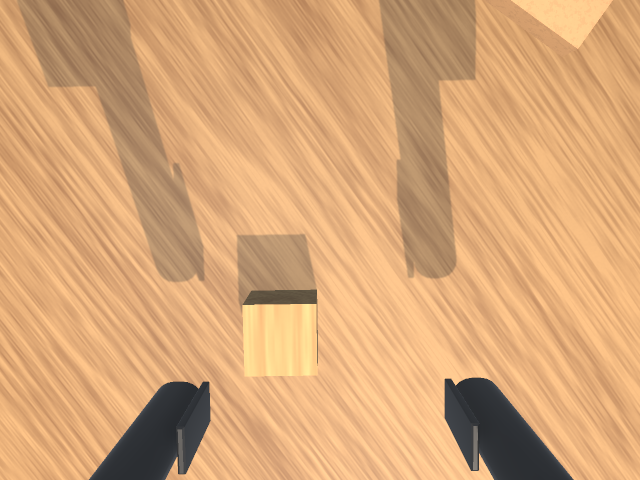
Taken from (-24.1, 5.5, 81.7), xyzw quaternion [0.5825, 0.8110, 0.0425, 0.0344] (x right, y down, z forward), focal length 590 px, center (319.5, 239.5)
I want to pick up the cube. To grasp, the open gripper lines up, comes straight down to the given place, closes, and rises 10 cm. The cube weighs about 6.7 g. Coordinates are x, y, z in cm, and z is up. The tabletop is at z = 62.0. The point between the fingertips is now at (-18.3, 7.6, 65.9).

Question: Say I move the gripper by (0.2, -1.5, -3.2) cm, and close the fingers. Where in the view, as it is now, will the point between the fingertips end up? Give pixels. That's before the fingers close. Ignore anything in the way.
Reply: (280, 354)

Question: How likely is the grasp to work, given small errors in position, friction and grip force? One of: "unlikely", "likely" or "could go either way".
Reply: likely

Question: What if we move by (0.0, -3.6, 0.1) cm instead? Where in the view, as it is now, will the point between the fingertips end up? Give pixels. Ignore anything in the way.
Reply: (201, 360)

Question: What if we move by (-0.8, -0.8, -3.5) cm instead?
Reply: (312, 331)

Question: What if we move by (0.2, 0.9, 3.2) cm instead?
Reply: (365, 471)

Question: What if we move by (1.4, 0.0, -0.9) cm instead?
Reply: (311, 432)
